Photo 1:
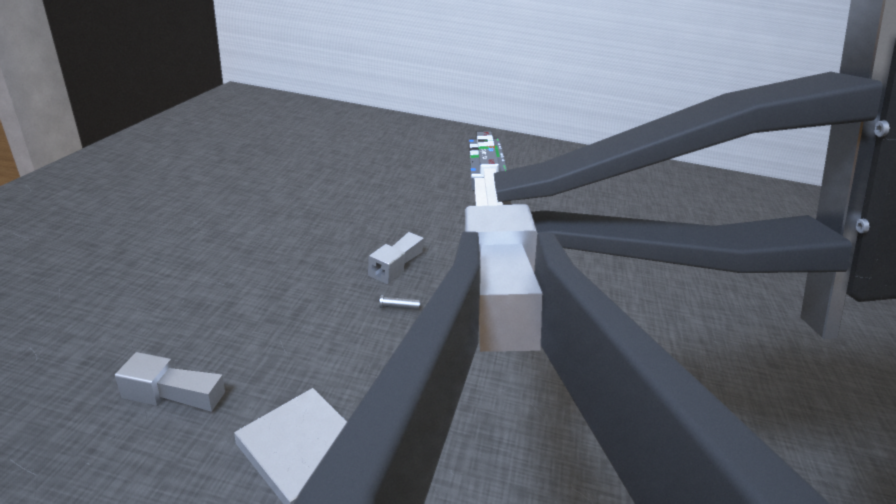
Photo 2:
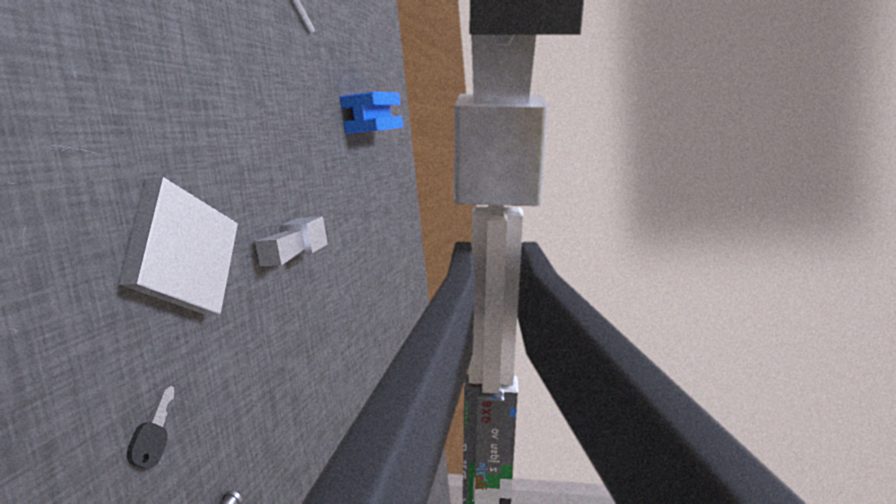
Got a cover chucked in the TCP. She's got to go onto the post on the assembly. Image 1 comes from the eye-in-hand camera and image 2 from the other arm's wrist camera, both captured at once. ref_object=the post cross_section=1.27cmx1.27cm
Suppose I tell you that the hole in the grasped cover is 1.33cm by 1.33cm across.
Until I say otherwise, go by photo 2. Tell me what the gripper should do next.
It's lined up and straight, so guide it straight on.
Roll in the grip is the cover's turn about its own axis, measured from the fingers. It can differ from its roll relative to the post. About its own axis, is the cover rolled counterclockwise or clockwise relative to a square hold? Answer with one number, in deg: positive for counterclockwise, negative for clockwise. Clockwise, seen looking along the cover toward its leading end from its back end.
3
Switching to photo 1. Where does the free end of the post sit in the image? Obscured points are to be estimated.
[496, 229]
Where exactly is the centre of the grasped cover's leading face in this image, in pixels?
[497, 234]
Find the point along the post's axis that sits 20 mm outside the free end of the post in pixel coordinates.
[500, 253]
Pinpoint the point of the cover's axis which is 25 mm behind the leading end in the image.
[502, 267]
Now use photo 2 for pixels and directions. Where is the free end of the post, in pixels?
[497, 208]
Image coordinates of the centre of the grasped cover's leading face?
[497, 192]
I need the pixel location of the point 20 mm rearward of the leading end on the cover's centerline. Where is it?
[500, 111]
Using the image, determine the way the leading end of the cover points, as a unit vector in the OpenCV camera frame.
[0.00, 0.92, 0.39]
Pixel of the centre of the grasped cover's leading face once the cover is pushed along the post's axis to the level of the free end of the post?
[496, 208]
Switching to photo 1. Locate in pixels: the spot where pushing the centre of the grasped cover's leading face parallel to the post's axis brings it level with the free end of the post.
[496, 229]
